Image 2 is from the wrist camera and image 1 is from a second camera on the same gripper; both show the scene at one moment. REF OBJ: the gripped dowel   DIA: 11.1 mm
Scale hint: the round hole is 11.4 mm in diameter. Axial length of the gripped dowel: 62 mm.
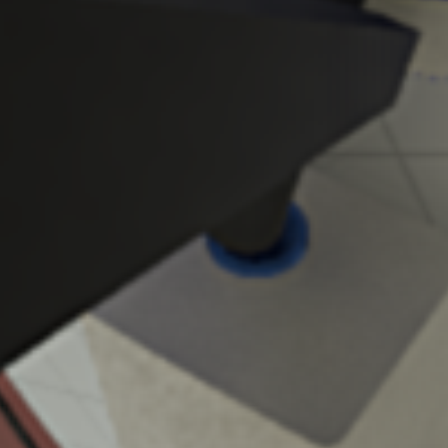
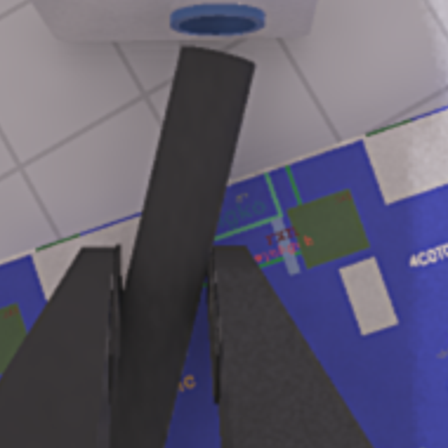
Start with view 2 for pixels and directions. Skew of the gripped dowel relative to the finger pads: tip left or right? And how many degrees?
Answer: 14° right

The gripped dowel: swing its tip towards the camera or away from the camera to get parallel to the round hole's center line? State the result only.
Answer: Away

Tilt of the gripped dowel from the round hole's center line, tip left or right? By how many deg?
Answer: 14° right

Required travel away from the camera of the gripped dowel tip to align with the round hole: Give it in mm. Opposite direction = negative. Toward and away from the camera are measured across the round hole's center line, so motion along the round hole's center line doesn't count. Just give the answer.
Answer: 2.9

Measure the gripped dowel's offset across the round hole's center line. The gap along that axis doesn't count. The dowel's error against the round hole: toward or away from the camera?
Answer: Toward
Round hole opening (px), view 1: [256, 229]
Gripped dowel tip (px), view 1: [240, 216]
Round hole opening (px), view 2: [217, 25]
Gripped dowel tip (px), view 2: [218, 55]
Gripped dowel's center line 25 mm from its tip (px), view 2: [177, 226]
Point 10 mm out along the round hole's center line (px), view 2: [218, 93]
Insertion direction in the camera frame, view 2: [0.00, -1.00, 0.08]
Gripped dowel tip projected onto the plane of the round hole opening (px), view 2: [218, 20]
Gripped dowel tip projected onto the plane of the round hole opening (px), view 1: [242, 243]

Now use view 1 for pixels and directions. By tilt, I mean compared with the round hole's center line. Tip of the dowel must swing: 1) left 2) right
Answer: 2

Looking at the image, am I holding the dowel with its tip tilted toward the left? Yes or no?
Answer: Yes
